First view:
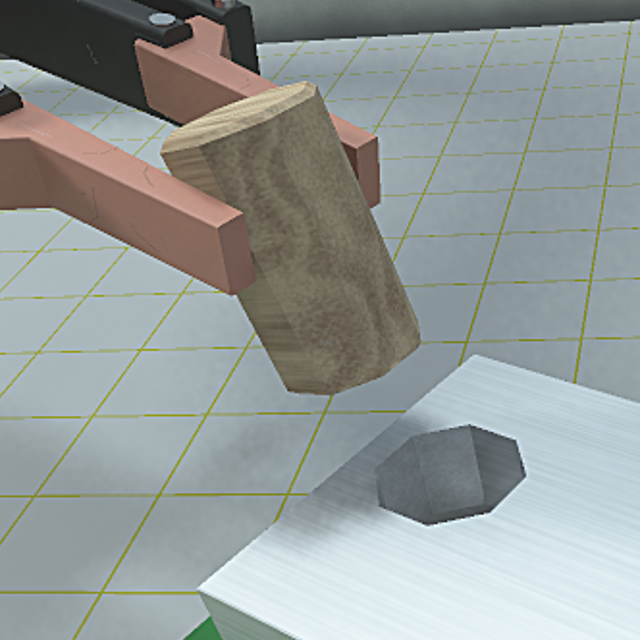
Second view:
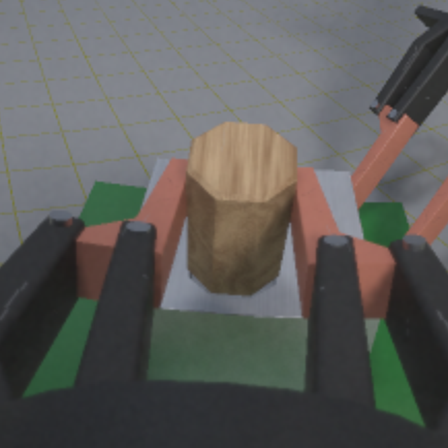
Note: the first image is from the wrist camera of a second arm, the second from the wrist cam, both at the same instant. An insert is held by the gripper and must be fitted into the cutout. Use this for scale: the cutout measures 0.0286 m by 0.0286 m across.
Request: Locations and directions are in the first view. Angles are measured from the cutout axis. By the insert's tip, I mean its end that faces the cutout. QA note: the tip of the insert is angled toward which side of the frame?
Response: Right
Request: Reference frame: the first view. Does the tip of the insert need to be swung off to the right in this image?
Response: No.
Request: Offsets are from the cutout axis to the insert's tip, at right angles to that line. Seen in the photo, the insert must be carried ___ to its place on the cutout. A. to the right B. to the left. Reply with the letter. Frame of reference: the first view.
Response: A
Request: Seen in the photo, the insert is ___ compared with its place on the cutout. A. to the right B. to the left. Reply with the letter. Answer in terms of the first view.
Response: B
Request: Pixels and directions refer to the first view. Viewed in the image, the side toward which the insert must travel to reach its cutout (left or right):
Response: Right
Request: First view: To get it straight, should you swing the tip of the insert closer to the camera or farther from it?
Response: farther
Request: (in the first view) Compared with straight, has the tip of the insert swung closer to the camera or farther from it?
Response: closer
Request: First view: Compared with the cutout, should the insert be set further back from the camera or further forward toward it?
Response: Further forward
